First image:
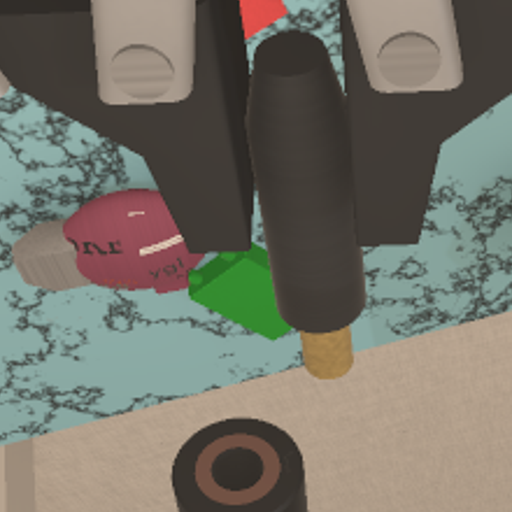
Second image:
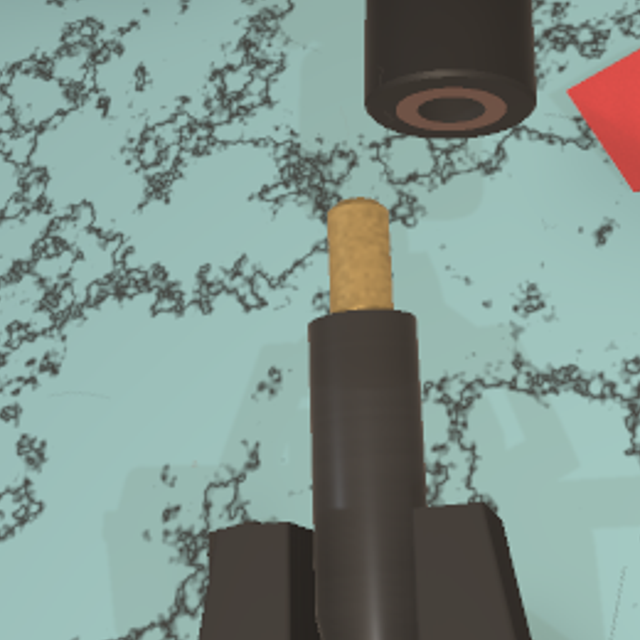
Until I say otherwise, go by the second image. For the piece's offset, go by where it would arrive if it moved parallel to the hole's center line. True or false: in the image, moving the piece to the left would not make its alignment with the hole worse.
False
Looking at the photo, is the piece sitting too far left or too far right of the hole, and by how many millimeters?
Too far left, 8.2 mm
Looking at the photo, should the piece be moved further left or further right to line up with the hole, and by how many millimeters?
Further right, 8.2 mm
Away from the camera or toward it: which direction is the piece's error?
Away from the camera.
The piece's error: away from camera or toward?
Away from the camera.
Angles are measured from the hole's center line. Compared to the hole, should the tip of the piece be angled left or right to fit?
Right.
